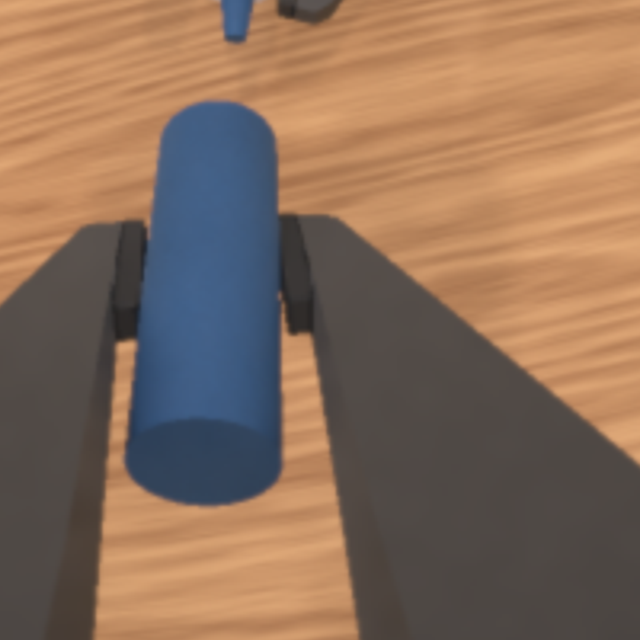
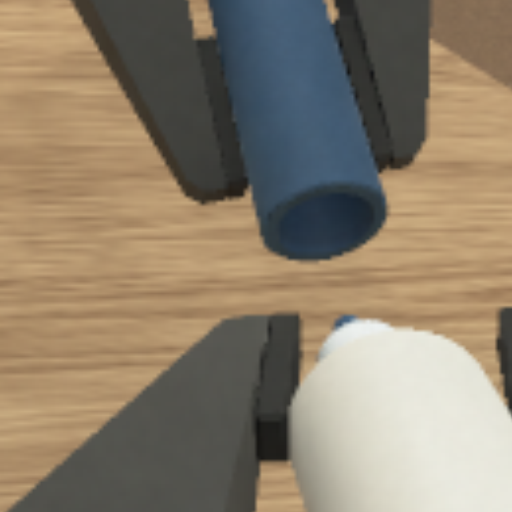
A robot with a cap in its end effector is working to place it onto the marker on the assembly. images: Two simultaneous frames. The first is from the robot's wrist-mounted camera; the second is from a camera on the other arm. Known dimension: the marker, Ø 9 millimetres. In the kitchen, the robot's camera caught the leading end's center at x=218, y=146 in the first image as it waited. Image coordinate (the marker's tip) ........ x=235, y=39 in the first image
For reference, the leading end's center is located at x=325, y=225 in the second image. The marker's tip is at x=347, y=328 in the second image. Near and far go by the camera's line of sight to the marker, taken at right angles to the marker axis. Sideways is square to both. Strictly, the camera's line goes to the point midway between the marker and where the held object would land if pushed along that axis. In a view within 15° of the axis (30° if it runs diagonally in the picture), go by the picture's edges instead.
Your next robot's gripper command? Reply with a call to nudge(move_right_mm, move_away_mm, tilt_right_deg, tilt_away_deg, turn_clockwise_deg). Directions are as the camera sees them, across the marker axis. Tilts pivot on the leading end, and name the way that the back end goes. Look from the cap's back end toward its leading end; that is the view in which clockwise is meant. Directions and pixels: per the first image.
nudge(1.2, 4.0, -1, 32, 0)
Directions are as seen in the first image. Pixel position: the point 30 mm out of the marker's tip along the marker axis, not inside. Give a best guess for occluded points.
x=220, y=288
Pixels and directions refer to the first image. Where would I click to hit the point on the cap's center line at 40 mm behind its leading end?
x=204, y=448
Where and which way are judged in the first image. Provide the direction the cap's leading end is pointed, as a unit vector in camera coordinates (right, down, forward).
[0.03, -0.63, 0.77]
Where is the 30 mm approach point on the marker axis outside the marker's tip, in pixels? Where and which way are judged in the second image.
x=295, y=211
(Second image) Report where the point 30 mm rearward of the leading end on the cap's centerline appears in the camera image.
x=269, y=15
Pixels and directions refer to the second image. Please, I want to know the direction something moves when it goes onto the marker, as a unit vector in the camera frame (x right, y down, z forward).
[0.25, 0.37, -0.89]
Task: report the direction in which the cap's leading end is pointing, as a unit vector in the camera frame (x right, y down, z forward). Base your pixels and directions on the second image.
[0.26, 0.80, -0.54]
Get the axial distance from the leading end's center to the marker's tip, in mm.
15.0 mm
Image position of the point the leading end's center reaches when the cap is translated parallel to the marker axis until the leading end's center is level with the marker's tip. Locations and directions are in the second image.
x=355, y=286
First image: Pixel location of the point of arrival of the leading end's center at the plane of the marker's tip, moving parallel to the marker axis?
x=226, y=23
